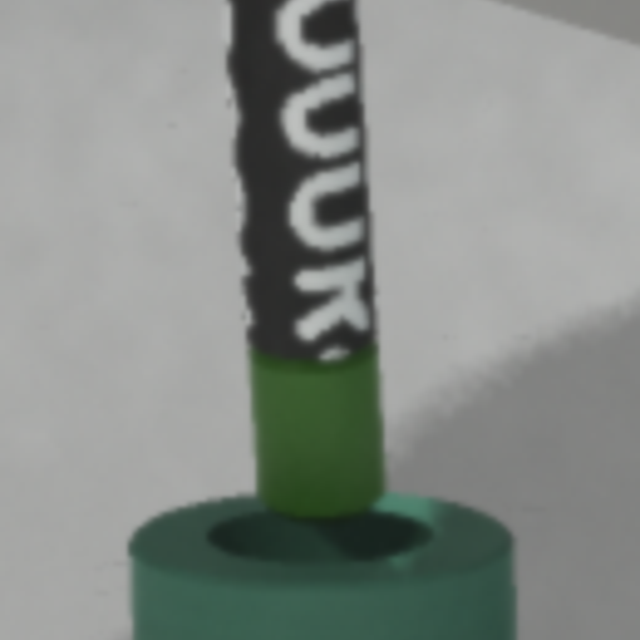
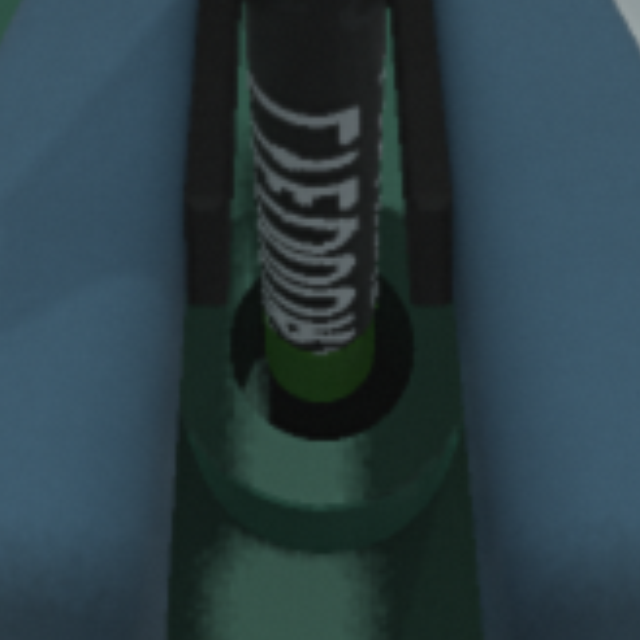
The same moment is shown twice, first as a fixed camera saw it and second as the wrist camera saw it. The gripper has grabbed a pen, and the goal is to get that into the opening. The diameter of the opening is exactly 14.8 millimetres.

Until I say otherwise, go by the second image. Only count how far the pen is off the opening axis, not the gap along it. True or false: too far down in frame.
True
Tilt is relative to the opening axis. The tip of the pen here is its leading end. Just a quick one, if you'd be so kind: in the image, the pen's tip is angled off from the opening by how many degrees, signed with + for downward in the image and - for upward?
+10°
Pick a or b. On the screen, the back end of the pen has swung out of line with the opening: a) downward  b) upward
b
